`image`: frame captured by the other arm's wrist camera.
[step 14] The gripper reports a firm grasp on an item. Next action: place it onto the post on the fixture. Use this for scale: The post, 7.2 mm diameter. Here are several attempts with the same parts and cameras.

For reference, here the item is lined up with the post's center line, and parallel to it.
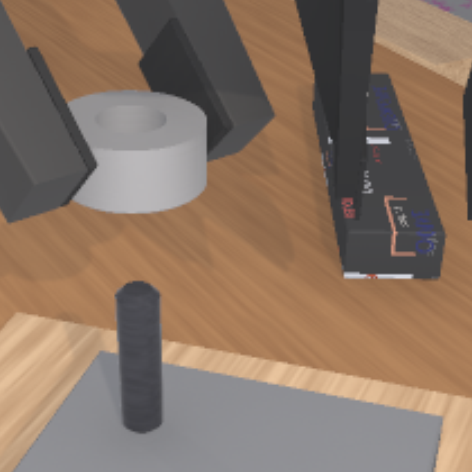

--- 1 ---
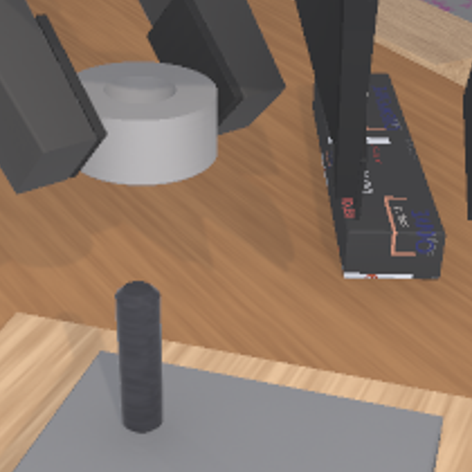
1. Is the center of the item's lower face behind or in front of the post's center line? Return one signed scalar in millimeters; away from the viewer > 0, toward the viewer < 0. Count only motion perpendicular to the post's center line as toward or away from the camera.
0.1
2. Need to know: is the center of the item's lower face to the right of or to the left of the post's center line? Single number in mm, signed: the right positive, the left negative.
1.5
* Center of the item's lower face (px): (142, 152)
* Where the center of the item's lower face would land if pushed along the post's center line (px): (147, 287)
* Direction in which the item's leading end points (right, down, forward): [-0.07, 0.82, 0.57]

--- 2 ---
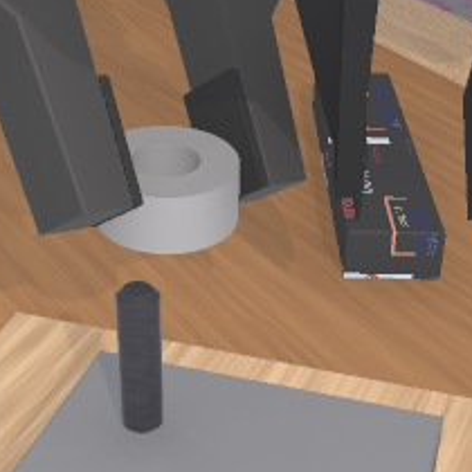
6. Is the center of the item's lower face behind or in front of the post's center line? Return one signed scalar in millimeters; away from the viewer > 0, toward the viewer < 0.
0.9
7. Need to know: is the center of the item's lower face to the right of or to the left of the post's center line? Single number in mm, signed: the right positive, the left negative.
4.9
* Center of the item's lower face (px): (167, 216)
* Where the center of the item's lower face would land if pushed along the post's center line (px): (168, 284)
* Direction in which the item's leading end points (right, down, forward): [-0.08, 0.78, 0.62]

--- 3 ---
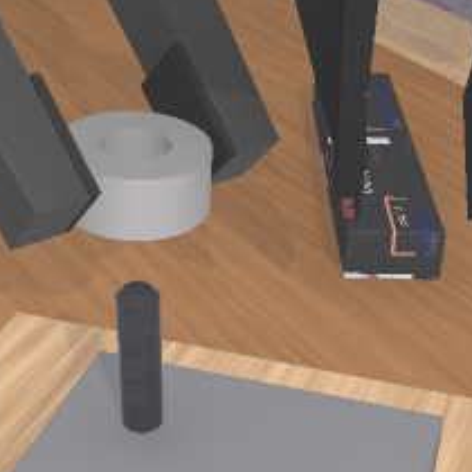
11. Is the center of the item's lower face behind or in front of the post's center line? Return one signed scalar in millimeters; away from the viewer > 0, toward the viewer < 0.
-3.4
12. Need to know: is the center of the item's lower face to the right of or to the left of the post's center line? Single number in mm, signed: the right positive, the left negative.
0.2
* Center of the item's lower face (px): (135, 204)
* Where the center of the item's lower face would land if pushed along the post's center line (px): (139, 299)
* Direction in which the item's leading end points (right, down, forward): [-0.11, 0.80, 0.59]

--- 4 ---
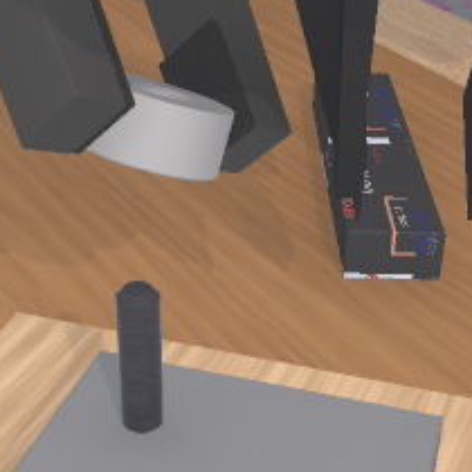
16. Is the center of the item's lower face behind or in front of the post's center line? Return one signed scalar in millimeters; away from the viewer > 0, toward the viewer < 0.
-2.3
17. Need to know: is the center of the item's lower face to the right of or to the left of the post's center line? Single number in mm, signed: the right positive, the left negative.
1.7
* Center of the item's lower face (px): (143, 156)
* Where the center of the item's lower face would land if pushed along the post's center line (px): (148, 295)
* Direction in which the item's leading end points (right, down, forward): [-0.30, 0.91, 0.28]

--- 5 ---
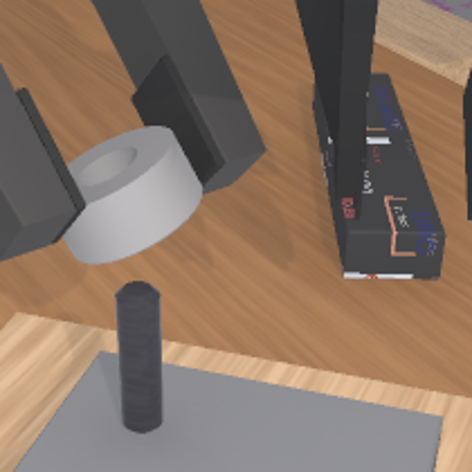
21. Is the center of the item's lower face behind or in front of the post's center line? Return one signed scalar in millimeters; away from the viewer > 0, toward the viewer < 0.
-1.7
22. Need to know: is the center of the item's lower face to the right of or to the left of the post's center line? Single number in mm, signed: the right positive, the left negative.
0.6
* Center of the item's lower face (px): (138, 221)
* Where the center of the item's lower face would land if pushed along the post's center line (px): (141, 293)
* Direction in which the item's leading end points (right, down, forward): [0.38, 0.75, 0.54]
